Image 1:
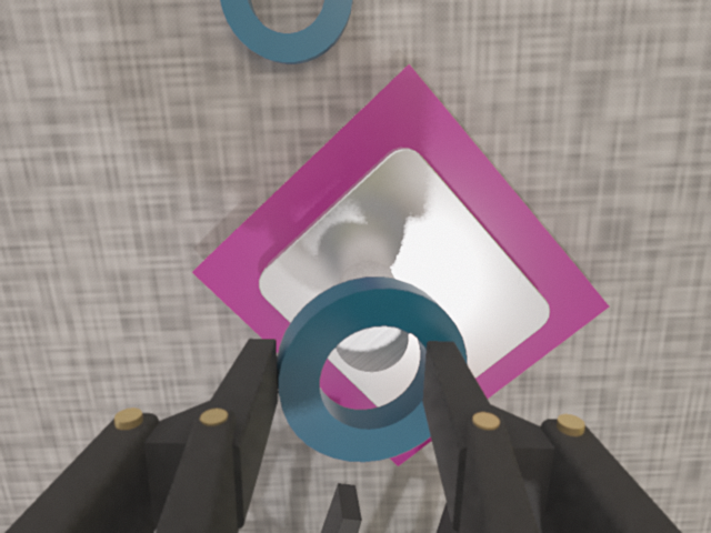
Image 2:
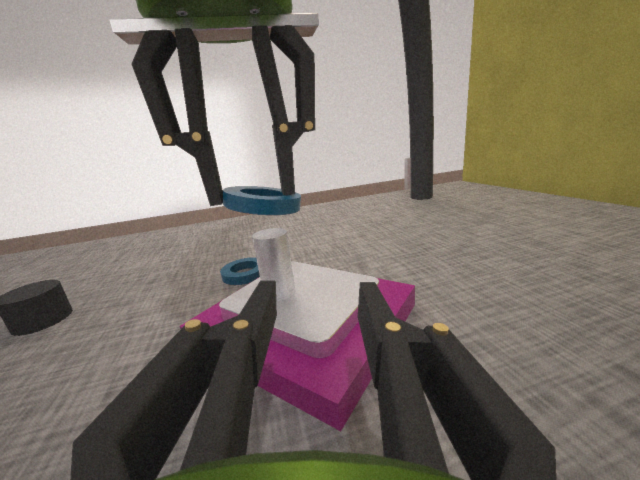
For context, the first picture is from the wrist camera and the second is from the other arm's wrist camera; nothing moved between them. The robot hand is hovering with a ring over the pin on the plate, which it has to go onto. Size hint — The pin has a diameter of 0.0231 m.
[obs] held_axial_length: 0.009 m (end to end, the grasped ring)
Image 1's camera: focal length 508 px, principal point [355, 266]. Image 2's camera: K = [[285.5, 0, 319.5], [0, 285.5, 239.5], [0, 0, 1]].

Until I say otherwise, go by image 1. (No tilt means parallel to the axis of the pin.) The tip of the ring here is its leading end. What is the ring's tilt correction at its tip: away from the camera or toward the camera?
The tip needs 2° away from the camera.
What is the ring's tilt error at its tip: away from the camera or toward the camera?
The tip is off by 2° toward the camera.
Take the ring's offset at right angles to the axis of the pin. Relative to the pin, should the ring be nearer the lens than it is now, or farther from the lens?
Farther
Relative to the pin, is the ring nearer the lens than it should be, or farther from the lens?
Nearer
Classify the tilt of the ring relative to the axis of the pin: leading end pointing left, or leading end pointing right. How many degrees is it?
left, 12°
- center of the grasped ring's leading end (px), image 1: [368, 362]
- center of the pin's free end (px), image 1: [371, 338]
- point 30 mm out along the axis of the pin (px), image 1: [375, 390]
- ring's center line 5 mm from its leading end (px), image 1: [372, 371]
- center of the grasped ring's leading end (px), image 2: [262, 206]
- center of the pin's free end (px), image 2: [269, 233]
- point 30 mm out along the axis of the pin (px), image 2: [262, 189]
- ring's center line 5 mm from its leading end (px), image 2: [262, 198]
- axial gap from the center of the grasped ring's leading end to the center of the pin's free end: 18.6 mm
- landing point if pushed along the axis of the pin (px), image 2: [267, 233]
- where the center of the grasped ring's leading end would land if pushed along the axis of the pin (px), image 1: [366, 333]
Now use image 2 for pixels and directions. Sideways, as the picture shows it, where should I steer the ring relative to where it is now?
Further right
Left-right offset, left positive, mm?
1.6 mm
